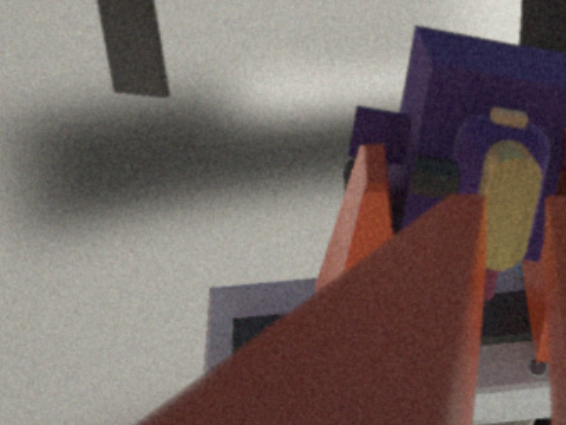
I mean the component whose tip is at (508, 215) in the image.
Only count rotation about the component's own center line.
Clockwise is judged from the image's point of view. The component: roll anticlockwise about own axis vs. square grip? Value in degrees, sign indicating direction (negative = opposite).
-14.6
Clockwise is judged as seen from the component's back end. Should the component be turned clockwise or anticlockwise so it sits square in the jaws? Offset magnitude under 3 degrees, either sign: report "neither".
Clockwise
